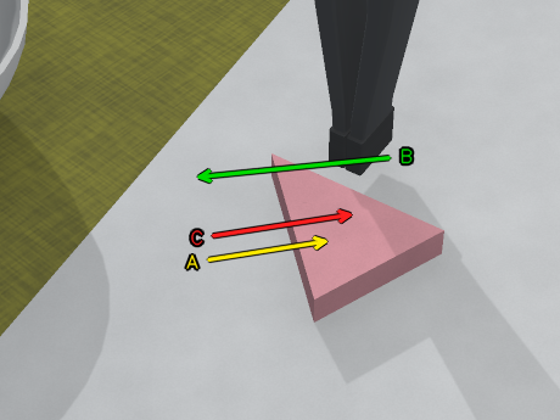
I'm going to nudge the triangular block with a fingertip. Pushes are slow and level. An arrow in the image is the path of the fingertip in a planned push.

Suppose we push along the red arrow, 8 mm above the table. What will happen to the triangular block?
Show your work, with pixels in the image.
The push goes from [213, 235] to [349, 214].
In the image, it goes mostly right.
The center of mass is at [342, 237].
The push's line passes above the center of mass.
Pushing right, above the center of mass, turns it clockwise.
Answer: It slides, and turns clockwise by about 45° (seen from above).
